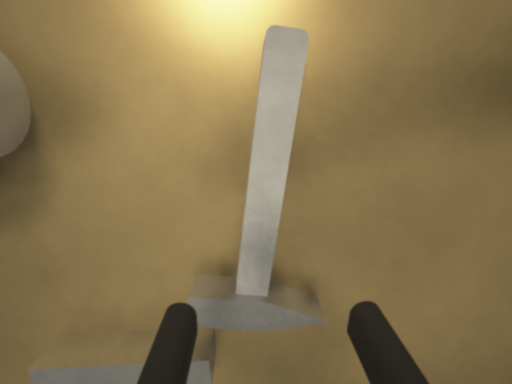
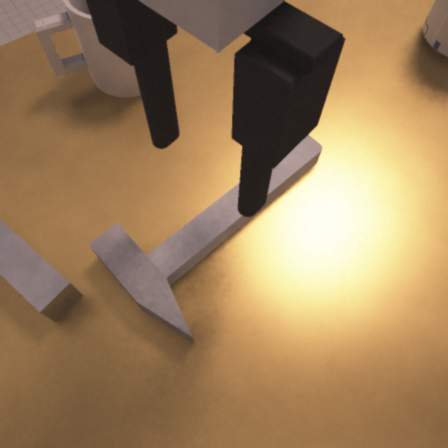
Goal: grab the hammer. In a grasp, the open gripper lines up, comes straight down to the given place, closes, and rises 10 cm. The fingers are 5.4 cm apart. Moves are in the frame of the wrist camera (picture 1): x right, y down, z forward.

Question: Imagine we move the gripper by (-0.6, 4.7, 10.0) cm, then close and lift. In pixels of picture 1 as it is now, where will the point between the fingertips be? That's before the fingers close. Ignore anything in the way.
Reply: (256, 316)

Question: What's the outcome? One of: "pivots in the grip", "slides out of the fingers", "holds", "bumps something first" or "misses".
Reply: bumps something first
